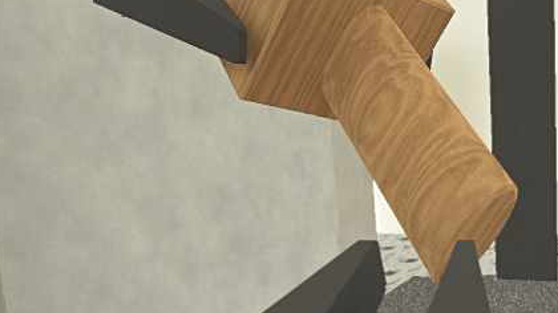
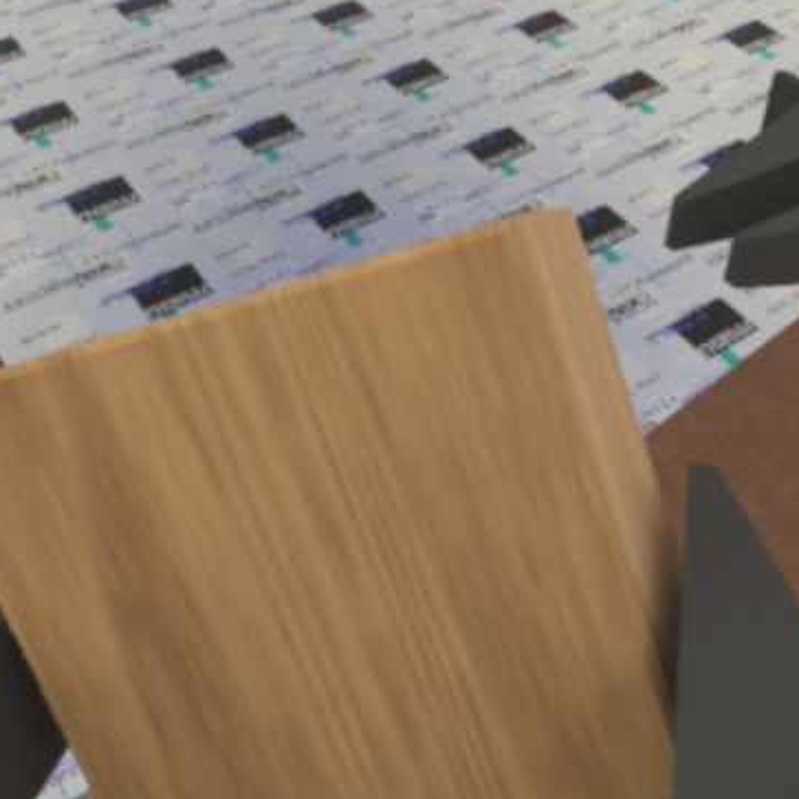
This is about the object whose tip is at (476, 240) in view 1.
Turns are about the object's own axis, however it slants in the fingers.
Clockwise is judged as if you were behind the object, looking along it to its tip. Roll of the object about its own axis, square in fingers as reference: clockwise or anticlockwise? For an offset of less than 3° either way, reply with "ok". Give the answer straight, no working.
Anticlockwise

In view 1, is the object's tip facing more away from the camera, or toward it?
Toward

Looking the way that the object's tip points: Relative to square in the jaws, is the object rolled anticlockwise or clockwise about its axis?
Anticlockwise

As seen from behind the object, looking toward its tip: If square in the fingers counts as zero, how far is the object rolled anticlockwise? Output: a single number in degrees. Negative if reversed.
16
